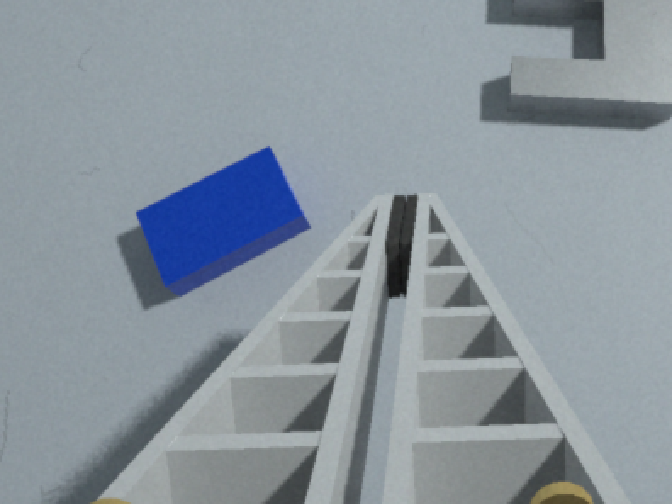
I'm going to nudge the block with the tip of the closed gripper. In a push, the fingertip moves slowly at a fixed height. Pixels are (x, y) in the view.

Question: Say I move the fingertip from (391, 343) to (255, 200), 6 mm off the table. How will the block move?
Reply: It slides, and turns counterclockwise by about 35° (seen from above).
